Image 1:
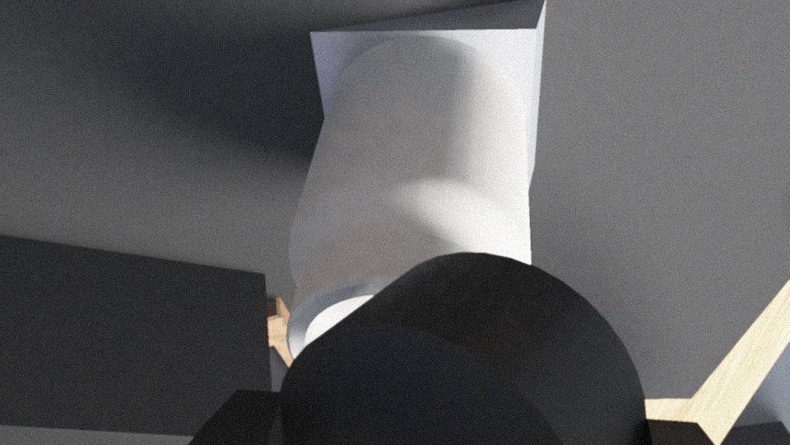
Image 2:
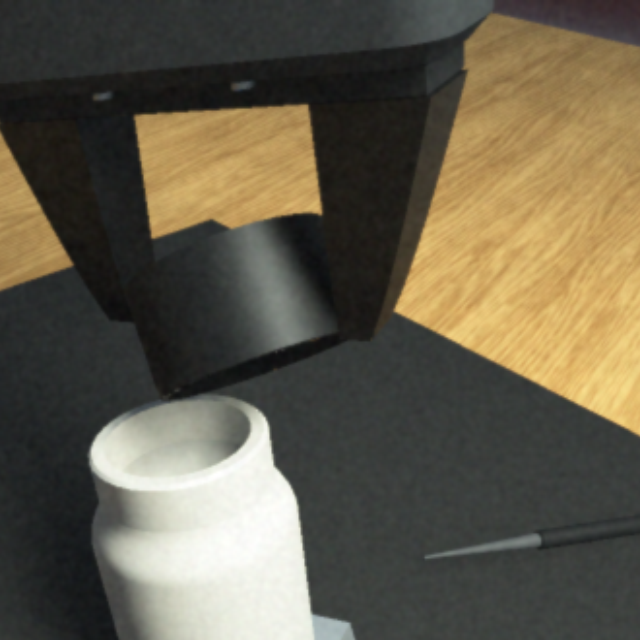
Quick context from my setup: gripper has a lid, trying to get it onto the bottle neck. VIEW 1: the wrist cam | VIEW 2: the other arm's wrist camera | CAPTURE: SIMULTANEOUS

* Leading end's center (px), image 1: (495, 389)
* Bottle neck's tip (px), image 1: (396, 355)
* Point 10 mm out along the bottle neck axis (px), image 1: (390, 397)
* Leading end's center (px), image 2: (261, 366)
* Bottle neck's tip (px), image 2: (177, 436)
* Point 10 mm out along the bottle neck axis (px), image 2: (170, 402)
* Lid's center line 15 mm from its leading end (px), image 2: (241, 309)
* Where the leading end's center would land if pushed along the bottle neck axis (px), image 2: (268, 420)
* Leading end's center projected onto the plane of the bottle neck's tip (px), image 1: (496, 321)
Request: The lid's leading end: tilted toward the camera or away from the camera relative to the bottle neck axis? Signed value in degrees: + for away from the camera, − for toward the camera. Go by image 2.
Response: -31
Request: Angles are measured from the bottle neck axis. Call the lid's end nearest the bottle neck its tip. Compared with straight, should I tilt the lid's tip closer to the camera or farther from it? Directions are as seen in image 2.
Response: Farther from the camera.
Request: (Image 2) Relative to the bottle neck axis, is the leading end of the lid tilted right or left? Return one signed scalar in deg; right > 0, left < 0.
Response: 9
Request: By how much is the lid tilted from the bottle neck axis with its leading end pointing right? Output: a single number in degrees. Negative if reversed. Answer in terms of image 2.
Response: 9
